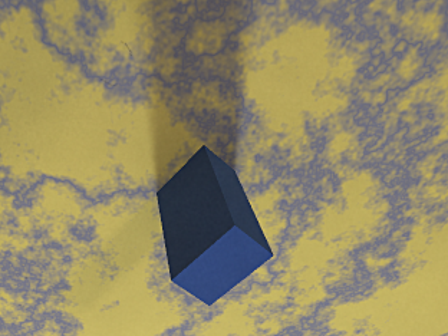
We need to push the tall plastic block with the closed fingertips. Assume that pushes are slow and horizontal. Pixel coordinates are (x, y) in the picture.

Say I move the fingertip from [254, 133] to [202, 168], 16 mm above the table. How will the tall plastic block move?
It slides, and turns counterclockwise by about 35° (seen from above).
